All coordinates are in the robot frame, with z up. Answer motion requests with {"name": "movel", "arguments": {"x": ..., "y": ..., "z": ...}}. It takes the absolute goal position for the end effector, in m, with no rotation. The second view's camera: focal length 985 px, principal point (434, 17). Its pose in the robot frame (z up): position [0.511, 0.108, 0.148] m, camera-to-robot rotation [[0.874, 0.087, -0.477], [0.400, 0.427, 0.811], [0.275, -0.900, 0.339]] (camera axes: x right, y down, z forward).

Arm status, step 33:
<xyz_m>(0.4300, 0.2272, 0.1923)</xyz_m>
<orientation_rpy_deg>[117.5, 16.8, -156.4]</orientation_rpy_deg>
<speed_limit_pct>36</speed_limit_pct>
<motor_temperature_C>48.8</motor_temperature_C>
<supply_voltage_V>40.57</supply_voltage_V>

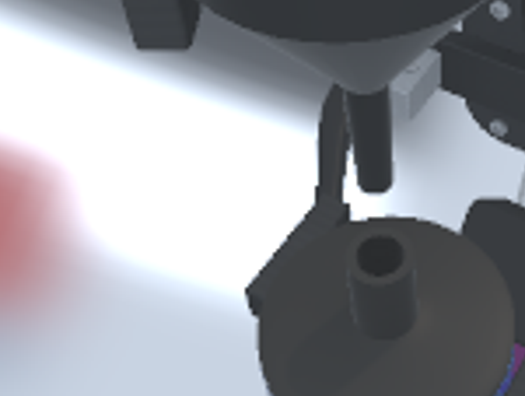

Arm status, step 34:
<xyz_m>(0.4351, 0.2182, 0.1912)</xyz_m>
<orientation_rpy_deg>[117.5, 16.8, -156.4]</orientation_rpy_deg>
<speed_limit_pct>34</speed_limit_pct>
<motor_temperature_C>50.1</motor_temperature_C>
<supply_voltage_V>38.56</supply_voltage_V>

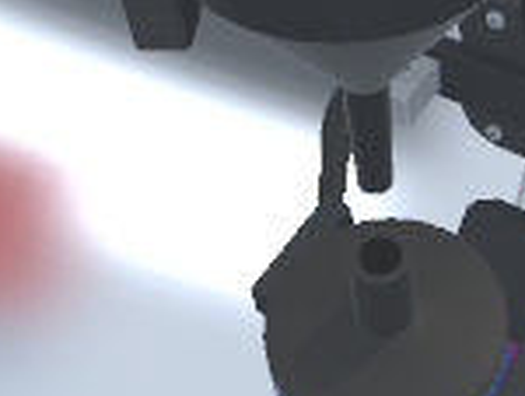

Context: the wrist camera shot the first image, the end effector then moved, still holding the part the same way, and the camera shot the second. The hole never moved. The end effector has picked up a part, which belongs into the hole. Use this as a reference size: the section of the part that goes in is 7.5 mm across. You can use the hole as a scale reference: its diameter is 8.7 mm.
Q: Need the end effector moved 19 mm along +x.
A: {"name": "movel", "arguments": {"x": 0.4541, "y": 0.2182, "z": 0.1912}}

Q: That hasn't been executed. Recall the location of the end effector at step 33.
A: (0.4300, 0.2272, 0.1923)
